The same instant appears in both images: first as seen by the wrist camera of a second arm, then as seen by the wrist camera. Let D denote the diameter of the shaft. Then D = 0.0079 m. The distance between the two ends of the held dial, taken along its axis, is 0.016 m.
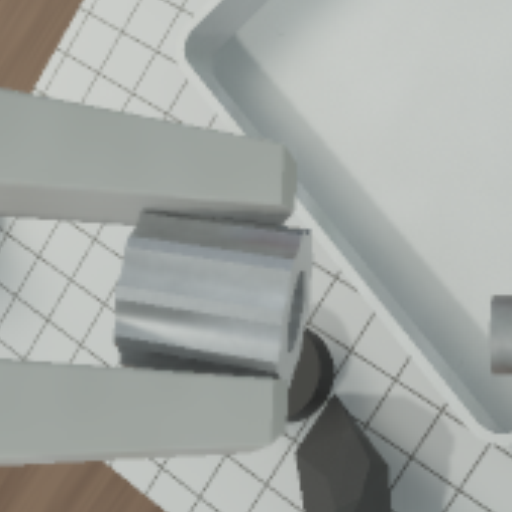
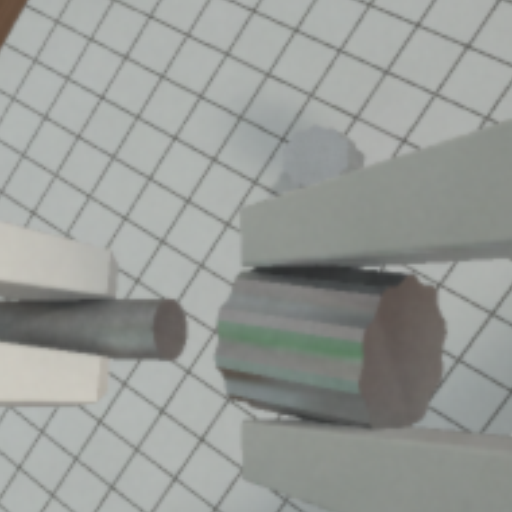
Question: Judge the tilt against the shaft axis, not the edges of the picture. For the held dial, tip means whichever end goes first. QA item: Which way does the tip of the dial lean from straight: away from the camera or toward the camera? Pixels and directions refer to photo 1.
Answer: The tip leans 3° away from the camera.
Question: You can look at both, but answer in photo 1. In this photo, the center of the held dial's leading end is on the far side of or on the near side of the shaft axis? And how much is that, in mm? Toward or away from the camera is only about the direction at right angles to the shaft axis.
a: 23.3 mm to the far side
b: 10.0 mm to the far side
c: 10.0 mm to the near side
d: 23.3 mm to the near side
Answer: c
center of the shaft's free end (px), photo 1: (492,335)
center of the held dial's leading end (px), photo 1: (296,311)
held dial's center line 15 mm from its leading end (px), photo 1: (148,288)
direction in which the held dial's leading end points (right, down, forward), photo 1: [0.94, 0.15, -0.32]
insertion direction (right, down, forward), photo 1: [0.93, 0.00, -0.37]
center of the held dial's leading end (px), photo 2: (260,333)
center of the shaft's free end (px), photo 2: (170,329)
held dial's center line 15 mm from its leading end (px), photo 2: (394,355)
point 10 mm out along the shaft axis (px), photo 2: (244,330)
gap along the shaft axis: 17.5 mm
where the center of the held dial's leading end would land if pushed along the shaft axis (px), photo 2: (123,332)
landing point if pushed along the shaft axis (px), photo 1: (484,313)
